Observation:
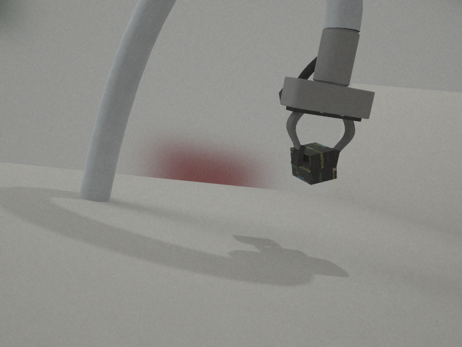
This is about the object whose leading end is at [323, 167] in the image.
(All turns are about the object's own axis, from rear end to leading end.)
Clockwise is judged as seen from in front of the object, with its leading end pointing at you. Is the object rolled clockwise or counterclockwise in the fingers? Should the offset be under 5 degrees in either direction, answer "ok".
counterclockwise
